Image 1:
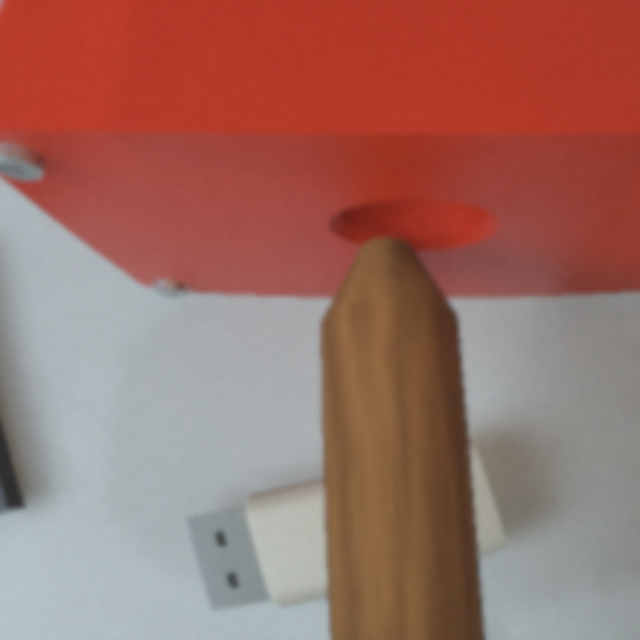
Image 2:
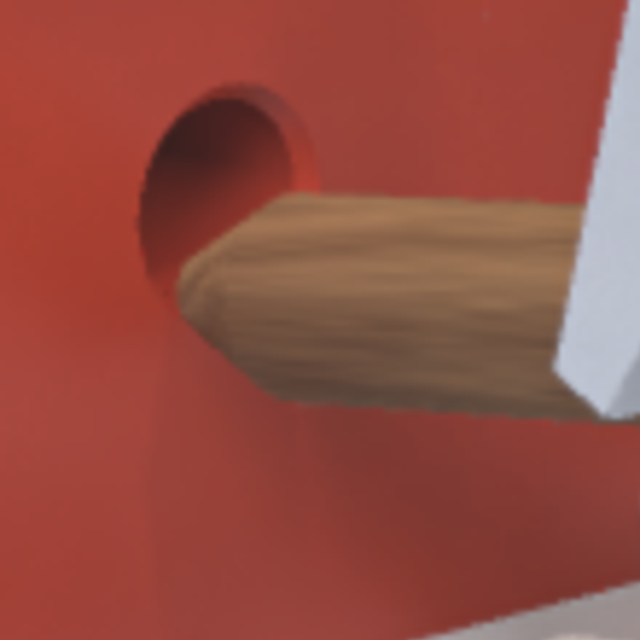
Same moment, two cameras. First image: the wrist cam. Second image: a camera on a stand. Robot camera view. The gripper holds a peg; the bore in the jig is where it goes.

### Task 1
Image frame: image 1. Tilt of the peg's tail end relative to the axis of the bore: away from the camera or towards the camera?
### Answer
Towards
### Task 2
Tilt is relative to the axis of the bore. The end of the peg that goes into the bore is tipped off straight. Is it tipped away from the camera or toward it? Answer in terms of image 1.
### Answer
away
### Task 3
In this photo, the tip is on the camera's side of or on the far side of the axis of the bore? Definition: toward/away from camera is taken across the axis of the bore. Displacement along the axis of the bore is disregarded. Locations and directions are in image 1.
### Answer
Far side
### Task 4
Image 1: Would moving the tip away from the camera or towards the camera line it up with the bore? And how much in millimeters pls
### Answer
Towards, 6 mm
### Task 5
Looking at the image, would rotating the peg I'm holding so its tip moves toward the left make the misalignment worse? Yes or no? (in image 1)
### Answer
Yes
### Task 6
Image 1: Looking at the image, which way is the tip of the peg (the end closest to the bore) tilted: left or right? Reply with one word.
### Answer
left
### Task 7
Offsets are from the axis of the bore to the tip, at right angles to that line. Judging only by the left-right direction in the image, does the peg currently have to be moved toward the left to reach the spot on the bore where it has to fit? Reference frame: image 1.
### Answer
No
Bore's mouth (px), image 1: (414, 227)
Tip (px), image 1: (385, 247)
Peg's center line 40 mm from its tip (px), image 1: (406, 616)
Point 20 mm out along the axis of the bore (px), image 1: (414, 420)
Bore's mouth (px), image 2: (229, 206)
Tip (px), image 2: (203, 292)
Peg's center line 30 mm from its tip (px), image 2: (535, 310)
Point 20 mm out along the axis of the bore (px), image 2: (437, 251)
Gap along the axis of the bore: 1 mm
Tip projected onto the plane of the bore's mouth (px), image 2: (198, 291)
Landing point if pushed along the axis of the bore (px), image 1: (385, 243)
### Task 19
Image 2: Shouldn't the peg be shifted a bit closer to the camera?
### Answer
No
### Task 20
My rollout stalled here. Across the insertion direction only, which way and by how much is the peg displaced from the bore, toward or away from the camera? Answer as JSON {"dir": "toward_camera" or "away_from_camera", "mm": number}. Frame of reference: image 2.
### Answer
{"dir": "toward_camera", "mm": 1}
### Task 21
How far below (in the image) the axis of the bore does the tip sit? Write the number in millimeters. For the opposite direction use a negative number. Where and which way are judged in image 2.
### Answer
6
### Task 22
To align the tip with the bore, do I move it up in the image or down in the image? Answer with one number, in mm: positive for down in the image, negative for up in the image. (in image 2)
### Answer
-6
